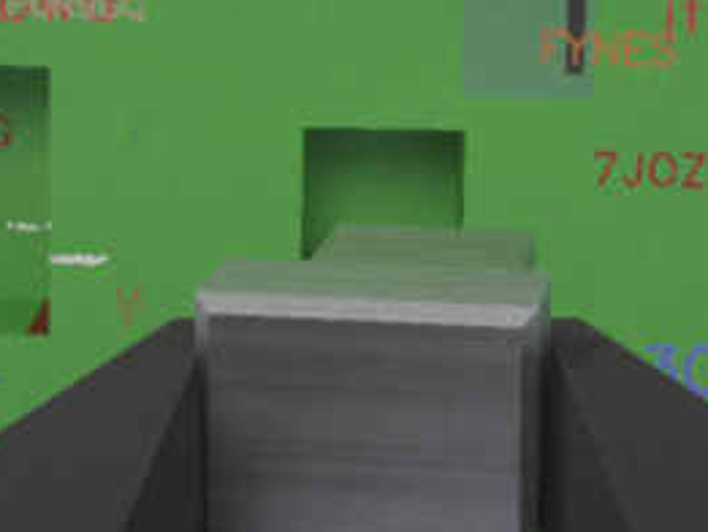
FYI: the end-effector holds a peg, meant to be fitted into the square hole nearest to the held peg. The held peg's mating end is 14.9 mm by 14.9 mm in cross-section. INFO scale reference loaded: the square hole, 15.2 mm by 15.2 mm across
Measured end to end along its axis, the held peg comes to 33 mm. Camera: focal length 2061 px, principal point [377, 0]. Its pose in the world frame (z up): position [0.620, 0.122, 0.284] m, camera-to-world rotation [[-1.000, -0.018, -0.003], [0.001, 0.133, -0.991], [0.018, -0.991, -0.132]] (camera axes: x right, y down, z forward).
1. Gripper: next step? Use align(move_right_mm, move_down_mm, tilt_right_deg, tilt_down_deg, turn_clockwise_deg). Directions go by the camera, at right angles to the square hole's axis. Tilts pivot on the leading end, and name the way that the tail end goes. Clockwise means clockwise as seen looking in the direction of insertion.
align(-3.9, 0.0, 9, 1, 1)

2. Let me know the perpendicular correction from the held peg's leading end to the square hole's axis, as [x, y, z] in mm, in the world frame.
[3.9, 0.0, -0.1]

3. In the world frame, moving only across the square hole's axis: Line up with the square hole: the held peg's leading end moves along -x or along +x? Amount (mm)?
4 mm +x

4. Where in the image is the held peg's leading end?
[436, 324]

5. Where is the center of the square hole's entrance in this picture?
[382, 208]

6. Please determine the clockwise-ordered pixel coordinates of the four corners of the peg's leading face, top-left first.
[338, 223], [536, 231], [533, 425], [339, 414]

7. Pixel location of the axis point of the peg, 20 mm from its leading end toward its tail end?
[395, 406]

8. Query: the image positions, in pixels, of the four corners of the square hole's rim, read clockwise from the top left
[302, 127], [465, 130], [461, 288], [300, 285]

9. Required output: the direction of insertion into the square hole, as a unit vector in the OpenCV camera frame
[0.00, -0.13, 0.99]

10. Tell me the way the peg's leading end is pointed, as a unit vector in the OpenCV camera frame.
[0.16, -0.12, 0.98]

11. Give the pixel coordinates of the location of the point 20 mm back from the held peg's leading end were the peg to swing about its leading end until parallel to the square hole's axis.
[445, 411]

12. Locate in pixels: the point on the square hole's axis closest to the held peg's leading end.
[384, 324]

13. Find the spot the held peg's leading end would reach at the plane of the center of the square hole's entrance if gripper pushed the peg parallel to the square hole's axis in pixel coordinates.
[424, 208]
